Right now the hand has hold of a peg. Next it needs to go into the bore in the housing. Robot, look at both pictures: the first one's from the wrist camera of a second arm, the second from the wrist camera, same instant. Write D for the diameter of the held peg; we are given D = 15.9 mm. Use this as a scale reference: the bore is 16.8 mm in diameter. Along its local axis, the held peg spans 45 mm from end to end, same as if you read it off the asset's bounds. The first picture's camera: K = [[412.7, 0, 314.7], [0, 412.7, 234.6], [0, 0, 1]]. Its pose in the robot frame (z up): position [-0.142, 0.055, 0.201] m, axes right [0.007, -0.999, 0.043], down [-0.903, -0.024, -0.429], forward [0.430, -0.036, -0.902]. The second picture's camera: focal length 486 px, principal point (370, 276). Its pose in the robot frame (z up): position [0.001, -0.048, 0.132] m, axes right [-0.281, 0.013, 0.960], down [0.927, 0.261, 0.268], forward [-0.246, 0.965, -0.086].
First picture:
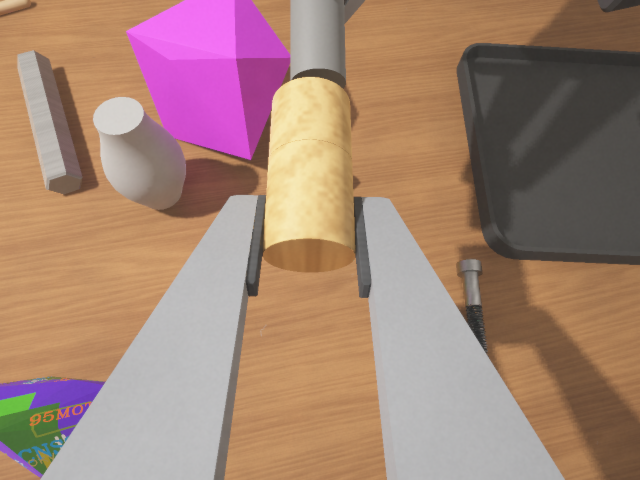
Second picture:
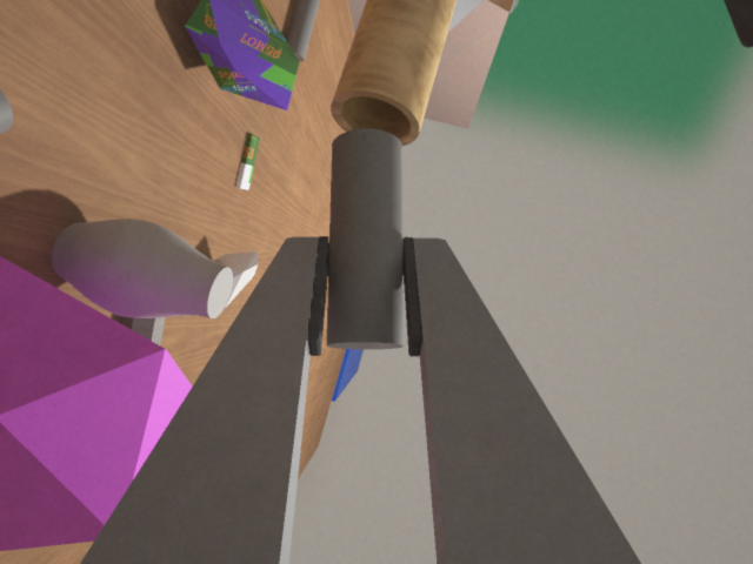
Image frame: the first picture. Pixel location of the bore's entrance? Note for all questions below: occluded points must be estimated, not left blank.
(311, 106)
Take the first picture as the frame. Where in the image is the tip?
(318, 83)
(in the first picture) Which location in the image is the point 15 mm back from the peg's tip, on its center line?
(317, 36)
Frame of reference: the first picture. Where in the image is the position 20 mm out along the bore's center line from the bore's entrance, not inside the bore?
(311, 54)
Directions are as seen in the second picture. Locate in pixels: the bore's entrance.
(374, 121)
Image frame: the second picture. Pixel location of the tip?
(366, 147)
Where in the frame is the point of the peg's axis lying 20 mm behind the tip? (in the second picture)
(366, 230)
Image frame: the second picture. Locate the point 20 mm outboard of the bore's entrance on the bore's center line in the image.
(351, 197)
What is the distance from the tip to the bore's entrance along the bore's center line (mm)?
8.1
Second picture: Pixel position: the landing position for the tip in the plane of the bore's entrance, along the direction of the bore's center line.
(376, 116)
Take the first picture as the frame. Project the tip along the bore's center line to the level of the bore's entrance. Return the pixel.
(318, 105)
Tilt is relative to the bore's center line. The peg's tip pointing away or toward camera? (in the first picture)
away
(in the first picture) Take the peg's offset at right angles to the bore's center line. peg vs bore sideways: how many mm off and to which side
1.9 mm, right
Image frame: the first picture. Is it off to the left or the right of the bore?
right
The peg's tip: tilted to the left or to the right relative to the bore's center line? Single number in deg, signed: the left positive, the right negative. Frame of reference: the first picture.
-1.1
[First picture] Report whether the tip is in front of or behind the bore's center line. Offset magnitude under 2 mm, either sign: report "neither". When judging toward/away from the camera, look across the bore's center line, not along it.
neither
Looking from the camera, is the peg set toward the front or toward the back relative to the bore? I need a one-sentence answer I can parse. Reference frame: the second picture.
It is set toward the front.
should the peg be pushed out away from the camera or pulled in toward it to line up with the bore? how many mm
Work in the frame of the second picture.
pushed out away from the camera, 1.9 mm
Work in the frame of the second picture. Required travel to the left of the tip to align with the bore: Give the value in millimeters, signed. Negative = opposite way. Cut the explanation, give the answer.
0.0
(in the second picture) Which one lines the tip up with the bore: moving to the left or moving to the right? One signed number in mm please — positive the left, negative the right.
0.0
